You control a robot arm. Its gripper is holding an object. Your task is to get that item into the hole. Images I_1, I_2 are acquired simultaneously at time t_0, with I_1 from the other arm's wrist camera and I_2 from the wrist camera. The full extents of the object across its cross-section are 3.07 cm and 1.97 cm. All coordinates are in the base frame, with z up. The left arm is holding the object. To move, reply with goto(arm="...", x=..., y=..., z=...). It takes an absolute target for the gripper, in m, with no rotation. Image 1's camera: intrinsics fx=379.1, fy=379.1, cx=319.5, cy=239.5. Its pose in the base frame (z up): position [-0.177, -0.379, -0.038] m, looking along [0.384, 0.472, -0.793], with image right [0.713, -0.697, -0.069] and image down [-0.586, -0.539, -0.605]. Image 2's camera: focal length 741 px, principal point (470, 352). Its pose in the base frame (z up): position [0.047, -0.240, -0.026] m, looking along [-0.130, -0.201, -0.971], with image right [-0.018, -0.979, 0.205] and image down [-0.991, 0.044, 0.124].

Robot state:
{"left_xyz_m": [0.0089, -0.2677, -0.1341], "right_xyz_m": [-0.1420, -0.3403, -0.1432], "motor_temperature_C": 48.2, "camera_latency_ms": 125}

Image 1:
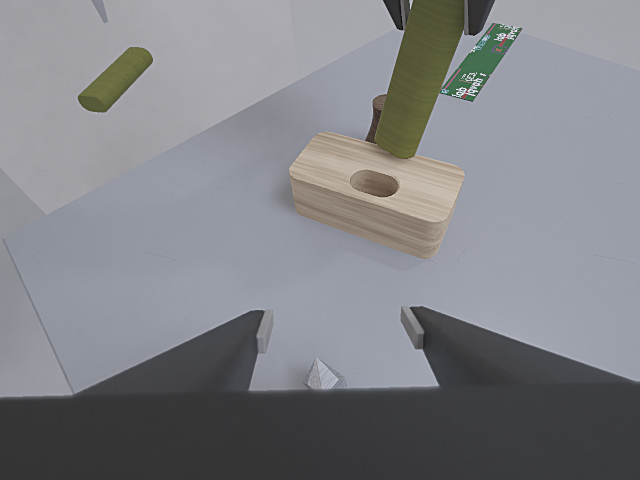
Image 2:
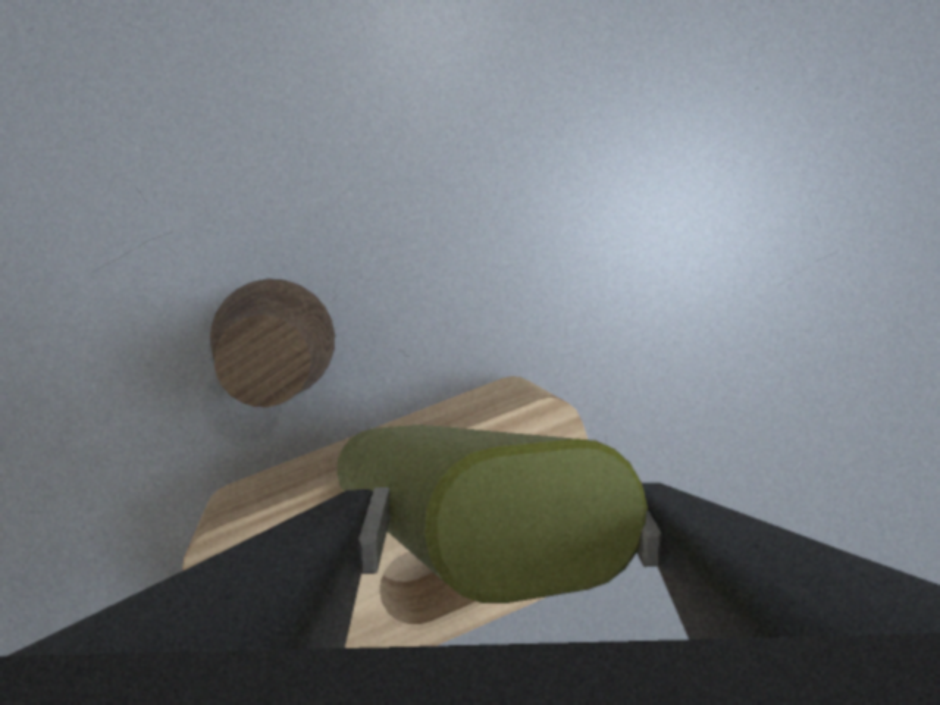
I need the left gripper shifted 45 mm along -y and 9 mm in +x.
goto(arm="left", x=0.0179, y=-0.3127, z=-0.1341)
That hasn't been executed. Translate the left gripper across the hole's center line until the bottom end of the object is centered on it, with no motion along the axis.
goto(arm="left", x=-0.0235, y=-0.2778, z=-0.1341)
